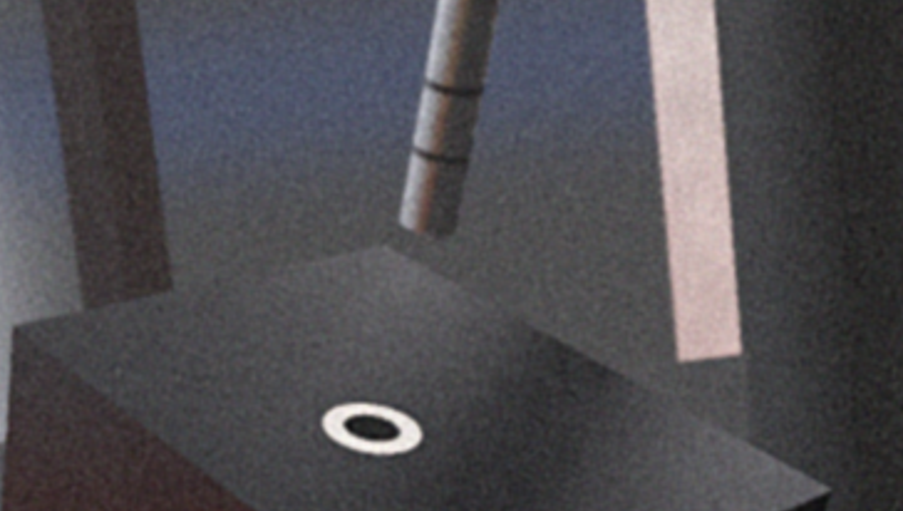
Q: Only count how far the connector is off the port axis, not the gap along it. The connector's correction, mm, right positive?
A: -2 mm
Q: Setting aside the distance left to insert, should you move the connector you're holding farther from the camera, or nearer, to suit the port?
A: Farther
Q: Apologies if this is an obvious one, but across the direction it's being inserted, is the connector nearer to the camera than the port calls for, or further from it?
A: nearer
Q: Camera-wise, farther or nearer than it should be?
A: Nearer
